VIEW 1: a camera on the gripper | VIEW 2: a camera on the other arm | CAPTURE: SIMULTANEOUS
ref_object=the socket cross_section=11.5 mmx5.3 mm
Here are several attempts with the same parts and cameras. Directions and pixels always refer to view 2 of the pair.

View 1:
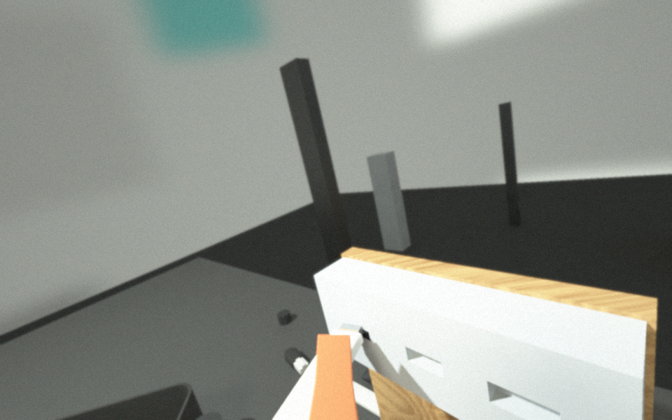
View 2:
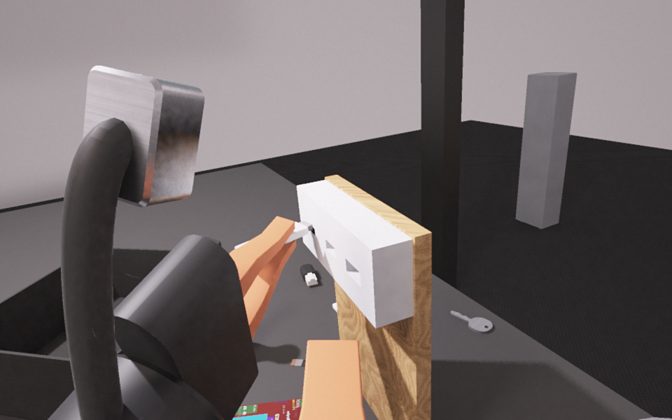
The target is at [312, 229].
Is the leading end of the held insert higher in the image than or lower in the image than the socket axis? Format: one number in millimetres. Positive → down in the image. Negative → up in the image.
-3.9
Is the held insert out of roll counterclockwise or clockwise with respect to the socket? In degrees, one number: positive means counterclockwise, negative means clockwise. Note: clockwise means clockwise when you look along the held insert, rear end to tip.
-1
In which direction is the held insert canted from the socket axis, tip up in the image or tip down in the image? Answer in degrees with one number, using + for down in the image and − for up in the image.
-9
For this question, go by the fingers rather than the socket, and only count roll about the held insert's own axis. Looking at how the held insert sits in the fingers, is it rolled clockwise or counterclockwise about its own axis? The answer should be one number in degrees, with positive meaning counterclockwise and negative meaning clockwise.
19
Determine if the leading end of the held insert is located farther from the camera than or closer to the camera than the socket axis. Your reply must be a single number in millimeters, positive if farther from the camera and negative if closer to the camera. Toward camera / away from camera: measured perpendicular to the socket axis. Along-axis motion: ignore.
1.5
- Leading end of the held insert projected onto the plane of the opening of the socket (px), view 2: [310, 224]

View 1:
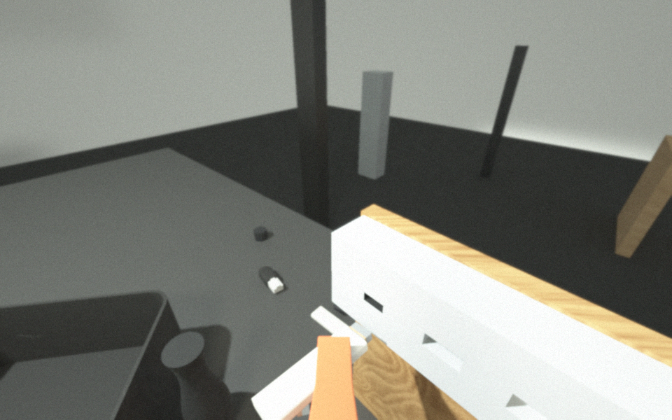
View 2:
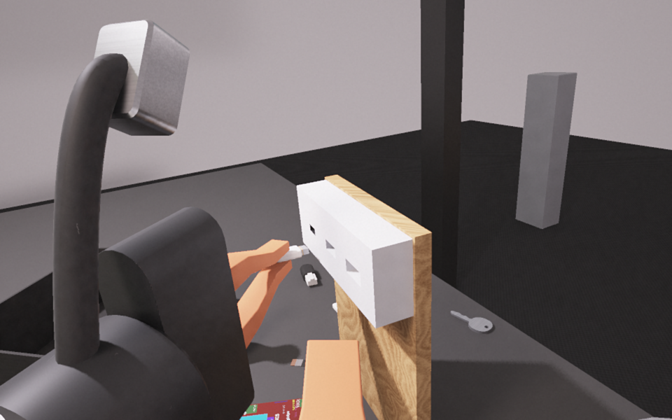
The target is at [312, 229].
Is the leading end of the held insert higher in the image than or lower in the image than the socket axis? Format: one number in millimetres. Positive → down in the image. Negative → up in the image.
12.5
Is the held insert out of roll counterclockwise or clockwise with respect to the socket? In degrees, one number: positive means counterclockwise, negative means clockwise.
11
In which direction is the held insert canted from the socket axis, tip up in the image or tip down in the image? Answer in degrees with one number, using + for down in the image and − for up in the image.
1
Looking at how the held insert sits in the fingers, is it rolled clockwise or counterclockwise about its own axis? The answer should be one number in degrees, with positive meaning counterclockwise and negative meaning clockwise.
11
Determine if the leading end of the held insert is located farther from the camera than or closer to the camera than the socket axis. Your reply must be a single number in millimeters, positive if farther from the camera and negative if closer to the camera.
5.4
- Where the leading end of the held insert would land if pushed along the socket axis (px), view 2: [314, 247]

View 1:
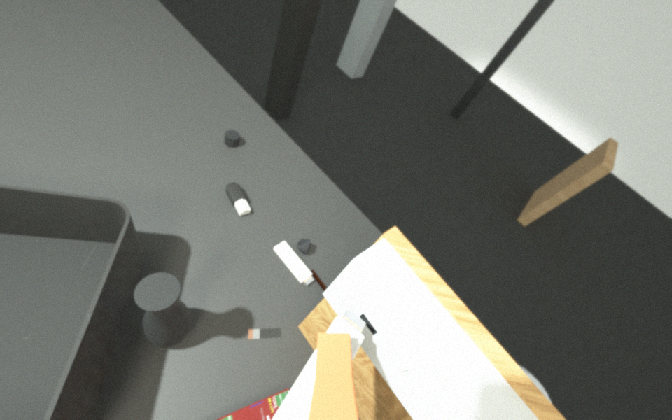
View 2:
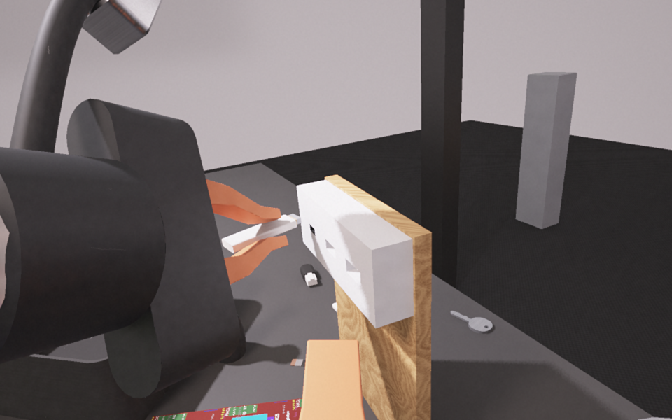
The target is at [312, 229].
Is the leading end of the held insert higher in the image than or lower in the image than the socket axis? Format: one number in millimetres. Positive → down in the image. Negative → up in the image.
-10.4
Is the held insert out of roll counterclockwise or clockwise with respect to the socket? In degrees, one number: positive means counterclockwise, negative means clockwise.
-2
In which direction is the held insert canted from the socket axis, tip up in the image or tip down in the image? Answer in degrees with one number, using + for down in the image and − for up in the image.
-8
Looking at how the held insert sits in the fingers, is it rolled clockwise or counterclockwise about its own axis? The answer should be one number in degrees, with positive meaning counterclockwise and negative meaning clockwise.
-30
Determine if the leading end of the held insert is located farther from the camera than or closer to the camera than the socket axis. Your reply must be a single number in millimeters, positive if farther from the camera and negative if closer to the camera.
2.9
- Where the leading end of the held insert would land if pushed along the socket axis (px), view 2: [308, 215]

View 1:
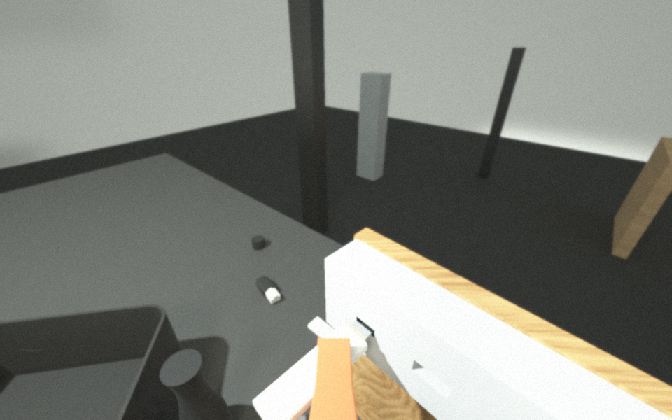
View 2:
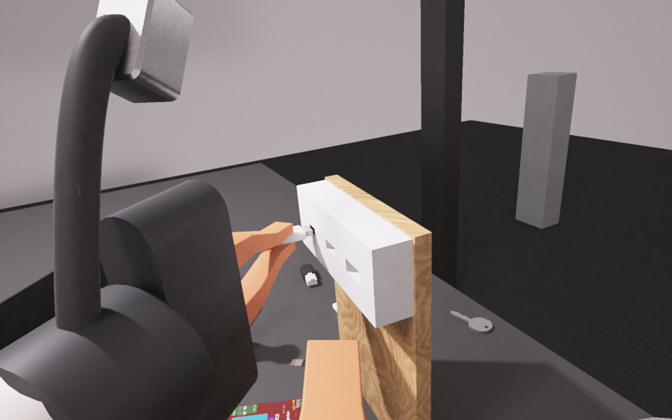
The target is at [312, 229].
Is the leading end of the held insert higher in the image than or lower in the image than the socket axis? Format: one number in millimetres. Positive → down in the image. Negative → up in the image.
0.0
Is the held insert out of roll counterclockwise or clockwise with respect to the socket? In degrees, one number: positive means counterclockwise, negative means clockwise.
0
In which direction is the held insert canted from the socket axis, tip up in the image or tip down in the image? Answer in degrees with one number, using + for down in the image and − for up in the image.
0
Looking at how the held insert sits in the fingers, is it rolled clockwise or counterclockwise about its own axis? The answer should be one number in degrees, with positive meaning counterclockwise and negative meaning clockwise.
0
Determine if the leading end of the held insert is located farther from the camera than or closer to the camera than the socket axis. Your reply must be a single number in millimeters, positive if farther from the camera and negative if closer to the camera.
0.0
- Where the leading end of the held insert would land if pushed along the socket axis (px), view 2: [312, 229]

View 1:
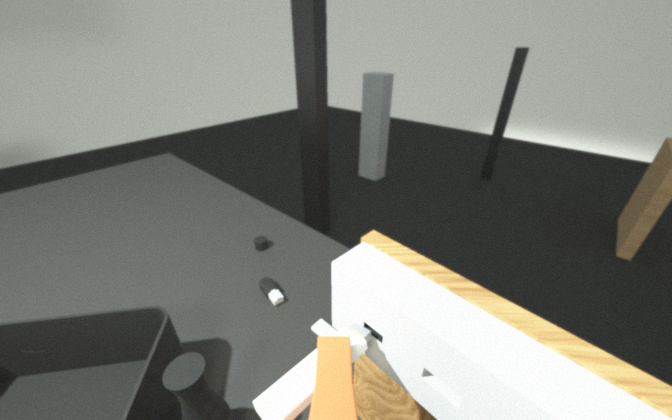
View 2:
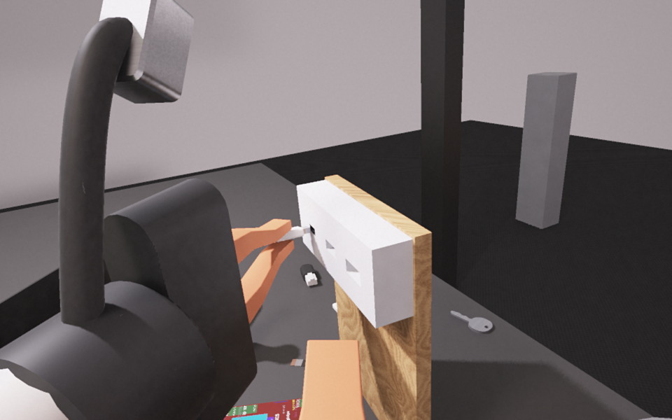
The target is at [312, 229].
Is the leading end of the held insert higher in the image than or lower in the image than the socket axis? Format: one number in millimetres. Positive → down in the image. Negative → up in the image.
-0.9
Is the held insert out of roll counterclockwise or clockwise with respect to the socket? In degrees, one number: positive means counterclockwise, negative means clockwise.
16
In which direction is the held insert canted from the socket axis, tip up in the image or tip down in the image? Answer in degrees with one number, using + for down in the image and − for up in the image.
0
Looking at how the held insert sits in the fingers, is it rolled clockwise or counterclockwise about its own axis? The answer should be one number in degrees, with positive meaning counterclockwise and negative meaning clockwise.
16
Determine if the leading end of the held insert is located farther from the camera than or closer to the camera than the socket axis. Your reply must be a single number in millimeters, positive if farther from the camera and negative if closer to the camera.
4.4
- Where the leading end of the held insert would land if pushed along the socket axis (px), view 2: [310, 228]

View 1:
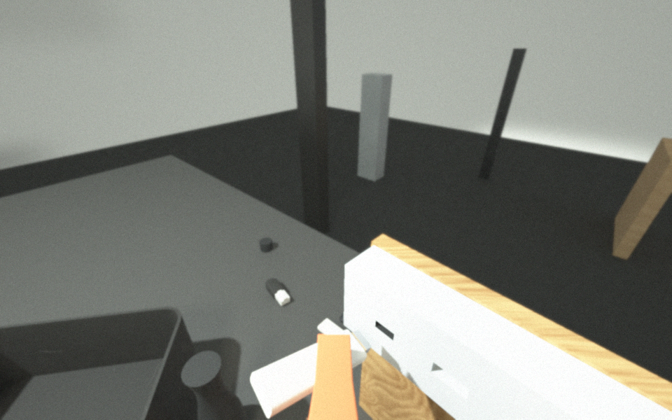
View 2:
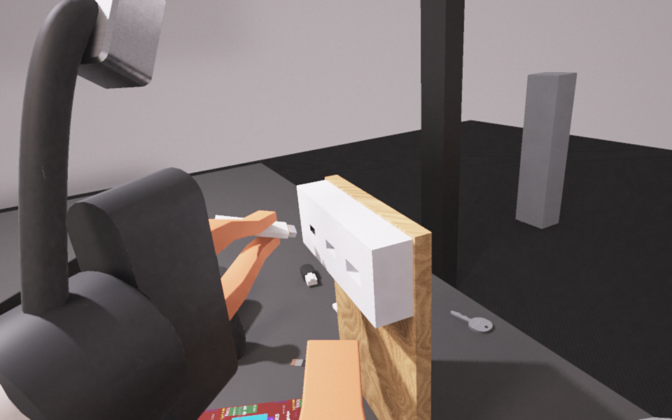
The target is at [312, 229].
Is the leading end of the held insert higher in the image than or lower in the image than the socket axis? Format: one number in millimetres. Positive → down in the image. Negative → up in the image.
-1.7
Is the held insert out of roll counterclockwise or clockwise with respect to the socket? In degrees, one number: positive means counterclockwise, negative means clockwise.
-10
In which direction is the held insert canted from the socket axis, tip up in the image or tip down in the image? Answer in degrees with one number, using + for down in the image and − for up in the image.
18
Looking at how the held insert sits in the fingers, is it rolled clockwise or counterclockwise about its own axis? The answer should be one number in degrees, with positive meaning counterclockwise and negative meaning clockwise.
-9
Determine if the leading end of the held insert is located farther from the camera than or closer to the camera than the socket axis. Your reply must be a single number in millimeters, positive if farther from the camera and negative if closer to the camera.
2.9
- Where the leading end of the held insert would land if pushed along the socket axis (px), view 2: [310, 227]
